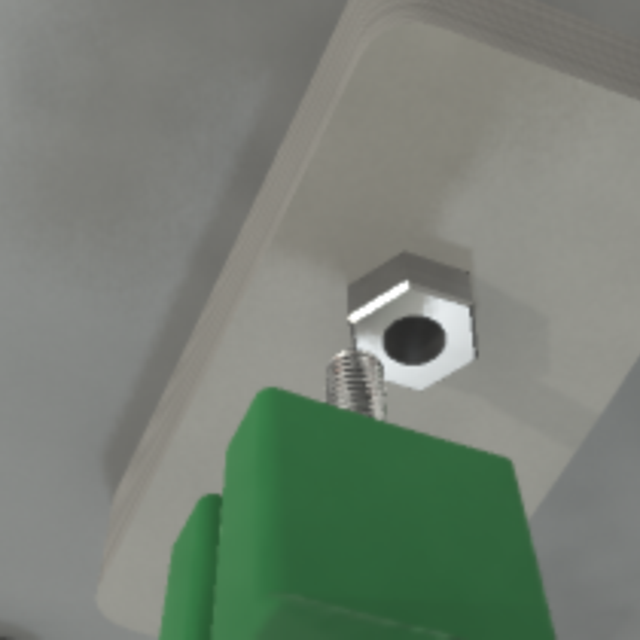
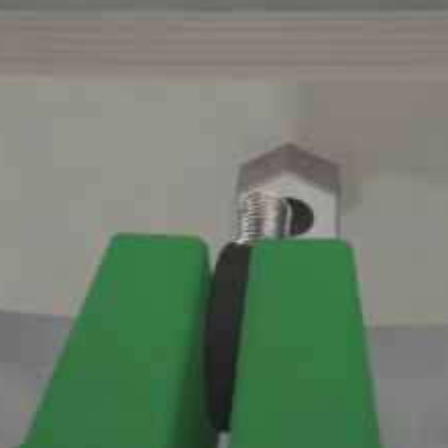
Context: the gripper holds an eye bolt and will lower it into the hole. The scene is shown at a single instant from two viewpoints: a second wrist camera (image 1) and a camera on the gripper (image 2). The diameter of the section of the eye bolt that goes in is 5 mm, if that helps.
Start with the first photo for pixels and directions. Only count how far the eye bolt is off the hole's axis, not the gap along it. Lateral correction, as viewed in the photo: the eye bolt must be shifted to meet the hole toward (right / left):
Right

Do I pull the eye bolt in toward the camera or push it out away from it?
Push it out away from the camera, 1 mm.

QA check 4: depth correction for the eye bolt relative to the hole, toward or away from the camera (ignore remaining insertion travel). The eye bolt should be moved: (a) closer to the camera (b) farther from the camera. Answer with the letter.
b

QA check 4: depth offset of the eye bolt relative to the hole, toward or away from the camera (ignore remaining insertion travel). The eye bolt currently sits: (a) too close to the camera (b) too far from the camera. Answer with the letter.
a
